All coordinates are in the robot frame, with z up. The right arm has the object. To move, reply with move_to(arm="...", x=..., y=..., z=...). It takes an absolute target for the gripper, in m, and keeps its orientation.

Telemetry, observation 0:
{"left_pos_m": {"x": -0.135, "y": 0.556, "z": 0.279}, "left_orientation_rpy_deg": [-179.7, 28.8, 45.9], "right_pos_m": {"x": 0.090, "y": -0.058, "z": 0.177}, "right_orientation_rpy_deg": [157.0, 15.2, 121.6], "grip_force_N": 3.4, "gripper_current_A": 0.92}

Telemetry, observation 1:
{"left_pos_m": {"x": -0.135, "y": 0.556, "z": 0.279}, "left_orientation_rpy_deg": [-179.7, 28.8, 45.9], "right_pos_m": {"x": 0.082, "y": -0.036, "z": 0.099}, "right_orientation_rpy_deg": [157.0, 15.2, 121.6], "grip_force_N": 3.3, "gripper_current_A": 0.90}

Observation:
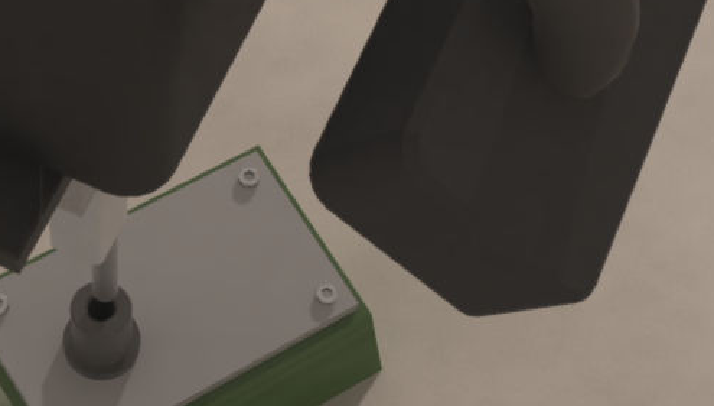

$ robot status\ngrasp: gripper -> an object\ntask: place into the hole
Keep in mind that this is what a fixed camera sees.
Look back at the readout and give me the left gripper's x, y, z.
{"x": -0.135, "y": 0.556, "z": 0.279}
